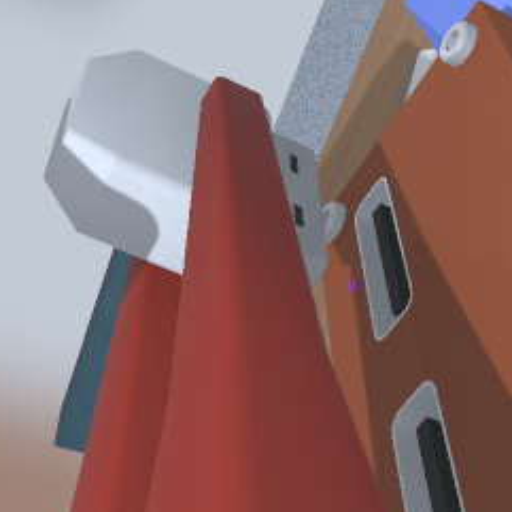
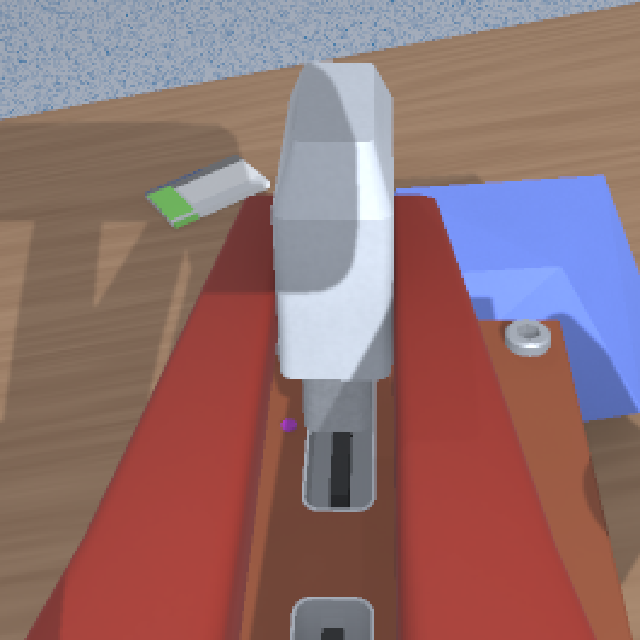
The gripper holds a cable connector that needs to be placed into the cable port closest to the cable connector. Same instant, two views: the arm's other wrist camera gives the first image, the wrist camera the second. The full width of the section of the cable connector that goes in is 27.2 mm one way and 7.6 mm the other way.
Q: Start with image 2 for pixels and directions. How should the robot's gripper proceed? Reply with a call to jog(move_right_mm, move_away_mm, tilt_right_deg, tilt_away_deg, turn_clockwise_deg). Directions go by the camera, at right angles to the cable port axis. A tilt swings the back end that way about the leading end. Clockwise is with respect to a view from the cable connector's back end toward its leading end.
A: jog(0.0, 0.0, 0, 0, 0)
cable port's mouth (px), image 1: (381, 252)
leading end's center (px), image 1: (307, 220)
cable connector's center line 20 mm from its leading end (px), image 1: (176, 163)
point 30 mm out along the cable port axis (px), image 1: (188, 168)
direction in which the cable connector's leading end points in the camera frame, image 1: [0.89, 0.40, 0.21]
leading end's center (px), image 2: (340, 356)
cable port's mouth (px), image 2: (341, 427)
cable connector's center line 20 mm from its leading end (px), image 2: (338, 221)
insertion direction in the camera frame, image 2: [0.01, 0.86, 0.51]
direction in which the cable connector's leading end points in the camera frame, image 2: [0.01, 0.86, 0.51]
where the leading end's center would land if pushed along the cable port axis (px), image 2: (341, 427)
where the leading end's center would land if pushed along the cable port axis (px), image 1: (381, 252)
